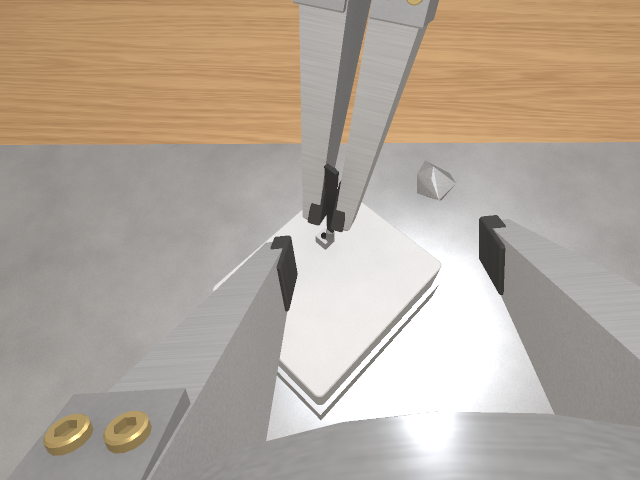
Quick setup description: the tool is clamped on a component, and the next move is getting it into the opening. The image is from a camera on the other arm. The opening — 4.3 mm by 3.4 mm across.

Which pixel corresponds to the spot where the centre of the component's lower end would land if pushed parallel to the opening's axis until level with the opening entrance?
[330, 241]

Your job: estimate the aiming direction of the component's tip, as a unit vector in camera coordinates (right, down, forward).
[0.01, 0.49, 0.87]

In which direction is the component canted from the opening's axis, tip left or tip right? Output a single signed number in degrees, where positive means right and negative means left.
0

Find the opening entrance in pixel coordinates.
[325, 235]

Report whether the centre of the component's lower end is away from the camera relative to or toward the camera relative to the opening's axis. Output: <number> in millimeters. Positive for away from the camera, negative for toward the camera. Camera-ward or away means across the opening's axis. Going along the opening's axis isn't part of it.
-3.3

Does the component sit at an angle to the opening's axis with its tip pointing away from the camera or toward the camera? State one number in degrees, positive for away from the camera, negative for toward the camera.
-1

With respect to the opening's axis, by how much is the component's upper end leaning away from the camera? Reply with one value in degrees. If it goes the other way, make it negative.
1

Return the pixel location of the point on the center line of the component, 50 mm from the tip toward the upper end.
[331, 176]

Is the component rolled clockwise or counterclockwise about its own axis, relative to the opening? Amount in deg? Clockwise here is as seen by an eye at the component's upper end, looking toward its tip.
Can't tell exactly from this view: somewhere between 7 degrees clockwise and 26 degrees counterclockwise. I'd look again from closer, or from another side.

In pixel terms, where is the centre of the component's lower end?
[330, 239]

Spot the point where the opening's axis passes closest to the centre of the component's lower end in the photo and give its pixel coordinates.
[325, 233]

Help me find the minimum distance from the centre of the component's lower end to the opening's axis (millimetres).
4.2 mm
